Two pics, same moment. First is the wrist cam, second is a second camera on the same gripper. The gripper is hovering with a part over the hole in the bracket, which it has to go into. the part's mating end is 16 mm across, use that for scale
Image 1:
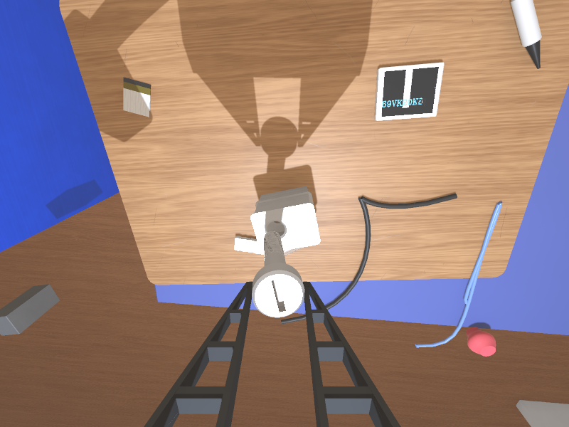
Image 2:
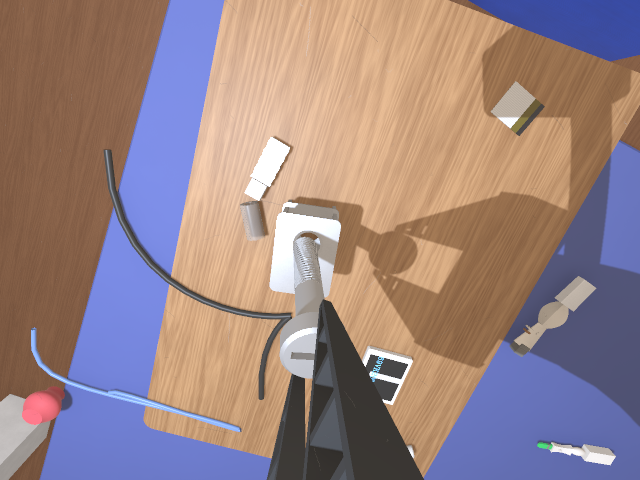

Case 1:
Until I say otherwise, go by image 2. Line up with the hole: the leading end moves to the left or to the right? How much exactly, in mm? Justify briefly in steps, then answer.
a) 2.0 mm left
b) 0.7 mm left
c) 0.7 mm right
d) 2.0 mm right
Leading end at (304, 246), hole at (307, 244)
Gap along the axis ≈ 12.9 mm
Pushed straight in, it lands at (305, 240)
Its miss has a component of 2.8 px to the left
Scale that way ≈ 1.41 px/mm
Offset = 2.8 / 1.41 = 2.0 mm
=> d
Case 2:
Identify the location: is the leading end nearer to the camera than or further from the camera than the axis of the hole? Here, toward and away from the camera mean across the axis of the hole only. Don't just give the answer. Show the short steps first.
Image 2: leading end at (304, 246), hole at (307, 244)
Image 1: leading end at (272, 238), hole at (275, 229)
Let g be the gap along the axis, d the offset away from image 2's camera, and s the offset to the right in image 2
s ≈ -2.0 mm
In image 2 it looks 1.5 mm out along the axis: 0.34 g + 0.94 d + 0.01 s = 1.5
In image 1 it looks 8.5 mm out along the axis: 0.46 g - 0.31 d - 0.83 s = 8.5
Solving: g = 12.8 mm, d = -3.0 mm
=> nearer
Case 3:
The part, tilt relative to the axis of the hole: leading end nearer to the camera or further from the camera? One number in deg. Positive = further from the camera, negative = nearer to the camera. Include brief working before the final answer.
If it were straight, the part would be seen about 20° from end-on
It's seen about 30° from end-on
Its back end leans 30 - 20 = 10° further from the camera, so its leading end points nearer to the camera
=> -10
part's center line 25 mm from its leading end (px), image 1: (273, 248)
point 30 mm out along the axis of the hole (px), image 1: (273, 245)
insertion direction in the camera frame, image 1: [0.04, -0.39, 0.92]
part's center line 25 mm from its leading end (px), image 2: (306, 266)
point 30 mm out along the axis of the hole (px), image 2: (305, 260)
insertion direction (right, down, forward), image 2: [0.02, -0.32, 0.95]
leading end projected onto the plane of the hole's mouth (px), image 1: (273, 232)
